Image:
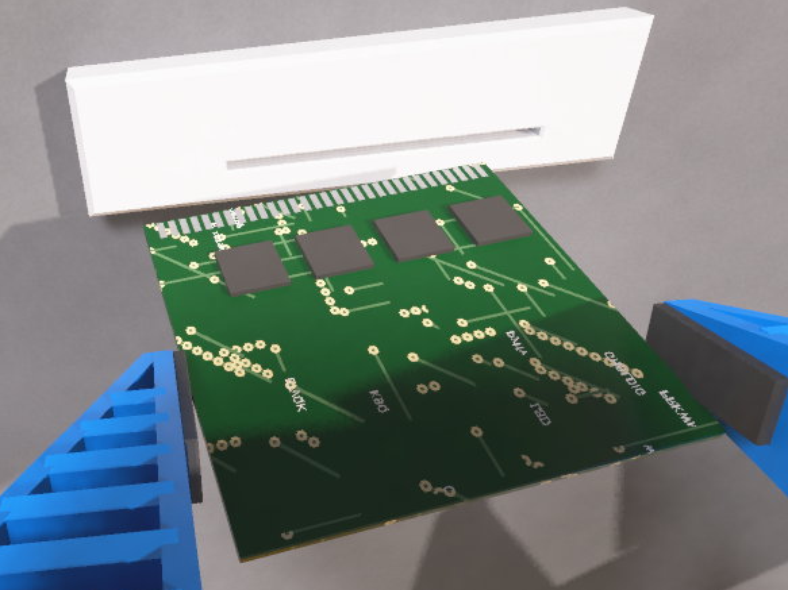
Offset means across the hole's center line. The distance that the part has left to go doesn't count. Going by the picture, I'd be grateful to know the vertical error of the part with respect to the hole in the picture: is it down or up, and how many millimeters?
Down, 0.8 mm
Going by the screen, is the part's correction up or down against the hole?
The correction is up on the screen.
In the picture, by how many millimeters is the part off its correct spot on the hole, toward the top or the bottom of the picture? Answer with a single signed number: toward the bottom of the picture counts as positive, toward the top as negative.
+0.8 mm
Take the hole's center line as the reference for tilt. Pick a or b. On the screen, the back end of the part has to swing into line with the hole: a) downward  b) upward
b
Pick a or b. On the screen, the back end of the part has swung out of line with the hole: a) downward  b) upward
a
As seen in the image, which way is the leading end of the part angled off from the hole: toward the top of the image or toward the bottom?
top
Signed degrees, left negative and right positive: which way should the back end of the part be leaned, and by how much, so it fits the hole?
-9°
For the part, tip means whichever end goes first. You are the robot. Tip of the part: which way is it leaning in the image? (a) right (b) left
b
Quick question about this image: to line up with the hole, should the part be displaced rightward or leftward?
It should be displaced rightward.
